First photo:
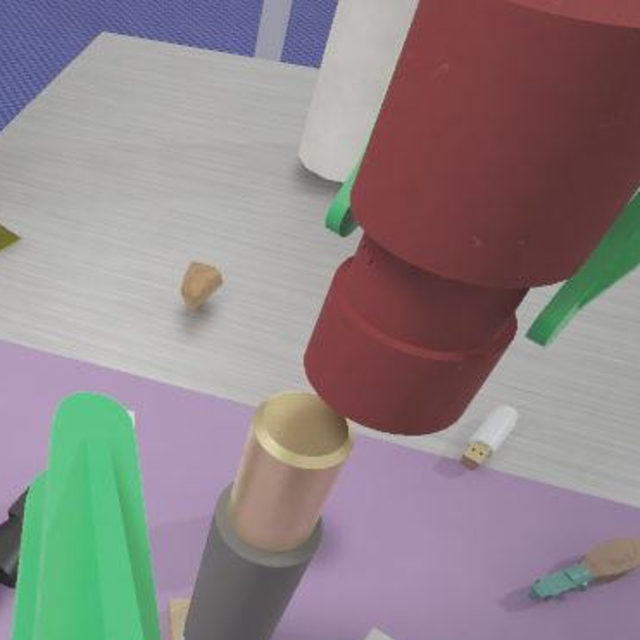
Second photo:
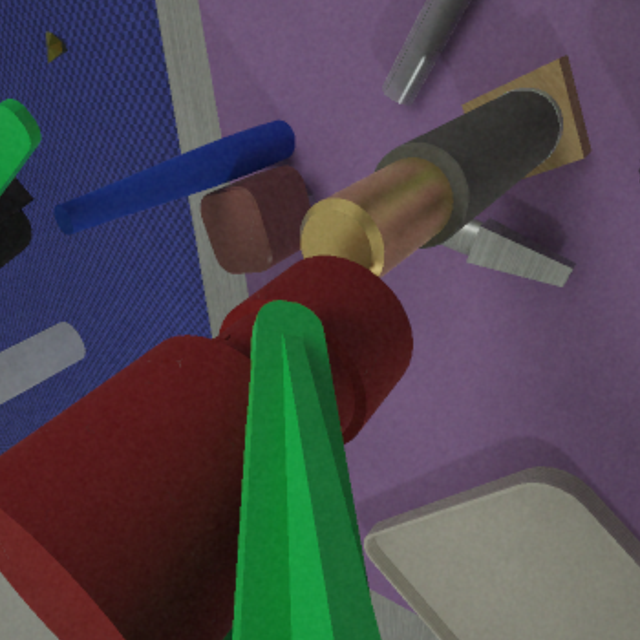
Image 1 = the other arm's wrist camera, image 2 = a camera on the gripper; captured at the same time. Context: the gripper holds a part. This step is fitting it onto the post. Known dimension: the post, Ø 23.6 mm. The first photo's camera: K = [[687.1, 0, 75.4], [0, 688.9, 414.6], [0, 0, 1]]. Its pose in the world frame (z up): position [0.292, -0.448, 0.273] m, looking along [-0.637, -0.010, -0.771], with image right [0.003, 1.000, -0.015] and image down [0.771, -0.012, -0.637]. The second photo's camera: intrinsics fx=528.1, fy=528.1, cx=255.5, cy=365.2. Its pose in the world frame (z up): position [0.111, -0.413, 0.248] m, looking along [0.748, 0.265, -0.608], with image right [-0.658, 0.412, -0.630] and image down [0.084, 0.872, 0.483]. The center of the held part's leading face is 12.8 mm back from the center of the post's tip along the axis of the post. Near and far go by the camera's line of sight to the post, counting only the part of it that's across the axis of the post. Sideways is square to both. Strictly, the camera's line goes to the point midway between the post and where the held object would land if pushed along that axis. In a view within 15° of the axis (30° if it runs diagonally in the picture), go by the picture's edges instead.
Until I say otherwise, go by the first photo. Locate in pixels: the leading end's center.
(383, 376)
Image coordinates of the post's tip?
(305, 422)
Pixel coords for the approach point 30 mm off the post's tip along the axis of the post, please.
(341, 328)
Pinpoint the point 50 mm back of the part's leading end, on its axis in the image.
(491, 165)
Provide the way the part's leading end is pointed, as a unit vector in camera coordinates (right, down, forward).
[-0.03, 0.66, 0.75]
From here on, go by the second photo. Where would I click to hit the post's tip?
(335, 250)
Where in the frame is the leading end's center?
(338, 328)
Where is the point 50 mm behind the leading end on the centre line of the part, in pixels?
(192, 470)
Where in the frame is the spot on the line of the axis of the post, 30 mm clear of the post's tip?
(255, 302)
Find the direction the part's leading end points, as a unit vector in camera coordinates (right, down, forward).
[0.59, -0.52, 0.62]
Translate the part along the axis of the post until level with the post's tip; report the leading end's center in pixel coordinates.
(367, 304)
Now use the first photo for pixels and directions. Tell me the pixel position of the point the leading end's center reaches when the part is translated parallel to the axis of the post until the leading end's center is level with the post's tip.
(365, 412)
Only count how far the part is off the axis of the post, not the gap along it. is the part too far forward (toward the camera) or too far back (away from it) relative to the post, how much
too far back, 9.9 mm
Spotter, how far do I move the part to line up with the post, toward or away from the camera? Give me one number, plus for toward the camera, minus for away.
+9.9 mm
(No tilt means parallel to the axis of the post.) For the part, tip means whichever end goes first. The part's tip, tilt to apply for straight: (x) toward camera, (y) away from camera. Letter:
y
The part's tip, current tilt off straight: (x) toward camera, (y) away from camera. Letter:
x
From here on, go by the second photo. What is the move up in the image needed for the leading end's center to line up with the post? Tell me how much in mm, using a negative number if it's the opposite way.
15.0
